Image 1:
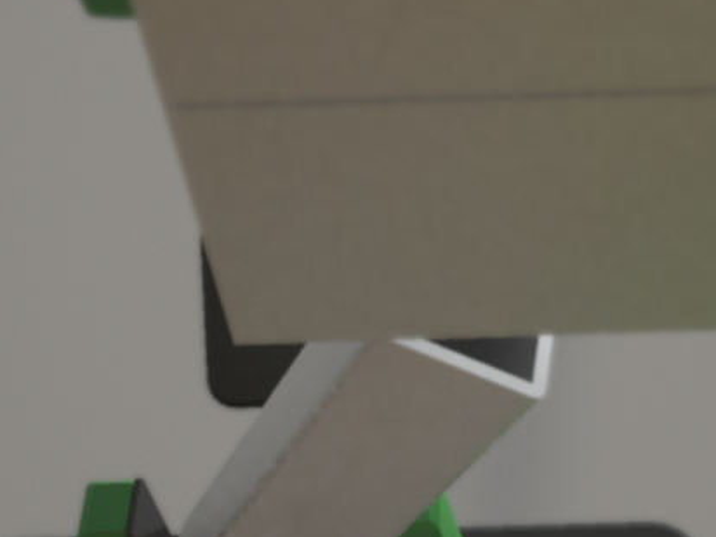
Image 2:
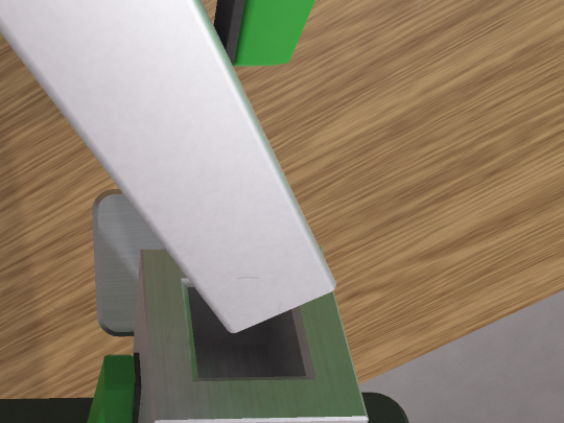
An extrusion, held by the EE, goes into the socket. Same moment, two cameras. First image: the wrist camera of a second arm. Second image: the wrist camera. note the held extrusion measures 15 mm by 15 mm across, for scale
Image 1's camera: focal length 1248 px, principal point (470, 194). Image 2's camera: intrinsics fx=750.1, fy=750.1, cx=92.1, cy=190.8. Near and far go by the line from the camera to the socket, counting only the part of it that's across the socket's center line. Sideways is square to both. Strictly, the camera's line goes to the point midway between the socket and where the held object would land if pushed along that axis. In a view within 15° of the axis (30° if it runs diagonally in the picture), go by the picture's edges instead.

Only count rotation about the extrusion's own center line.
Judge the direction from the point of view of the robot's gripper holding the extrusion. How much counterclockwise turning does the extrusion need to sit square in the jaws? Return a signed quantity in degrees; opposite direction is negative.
-10.6

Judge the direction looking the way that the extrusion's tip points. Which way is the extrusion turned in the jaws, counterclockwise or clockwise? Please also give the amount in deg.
Counterclockwise, 10.6°

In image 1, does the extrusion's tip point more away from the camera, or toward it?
Toward

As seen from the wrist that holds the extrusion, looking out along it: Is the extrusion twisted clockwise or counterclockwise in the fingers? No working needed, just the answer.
Counterclockwise

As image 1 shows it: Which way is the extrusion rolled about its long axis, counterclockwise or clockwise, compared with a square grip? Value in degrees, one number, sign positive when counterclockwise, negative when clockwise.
-10.6
